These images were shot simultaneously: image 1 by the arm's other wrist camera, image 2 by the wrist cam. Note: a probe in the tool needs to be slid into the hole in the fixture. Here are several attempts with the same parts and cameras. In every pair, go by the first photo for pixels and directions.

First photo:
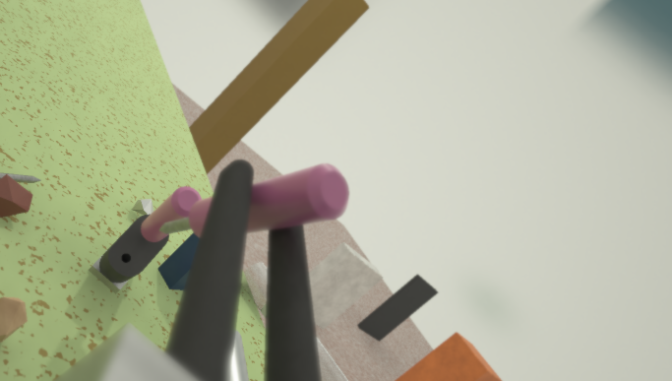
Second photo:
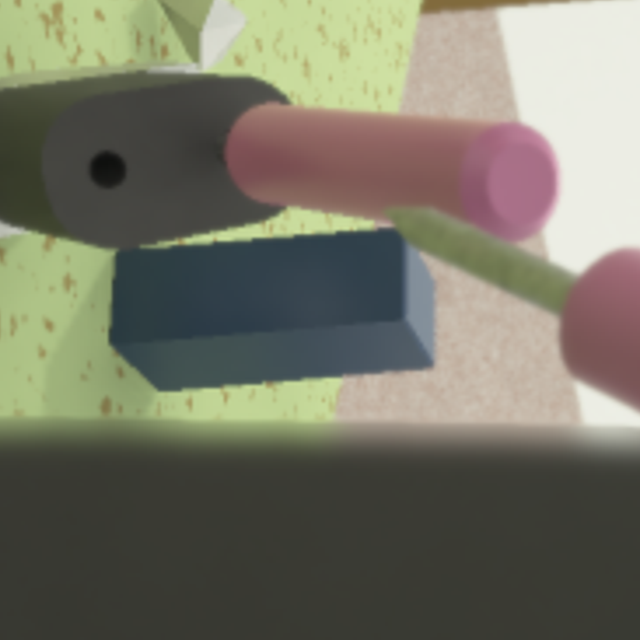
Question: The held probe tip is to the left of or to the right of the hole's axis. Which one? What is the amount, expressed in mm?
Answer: Left, 1.0 mm
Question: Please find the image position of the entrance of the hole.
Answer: (126, 258)

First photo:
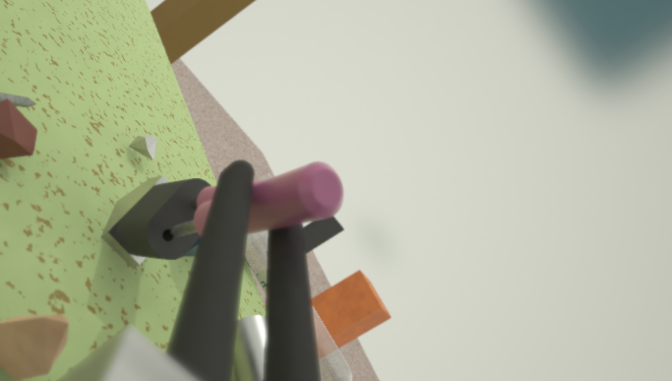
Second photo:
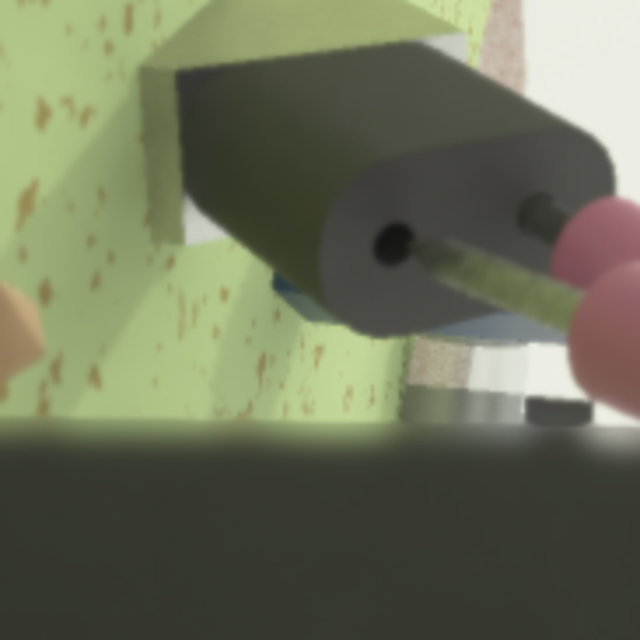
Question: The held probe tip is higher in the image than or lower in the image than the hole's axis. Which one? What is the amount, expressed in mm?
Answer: Higher, 0.9 mm
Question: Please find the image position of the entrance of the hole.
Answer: (168, 235)
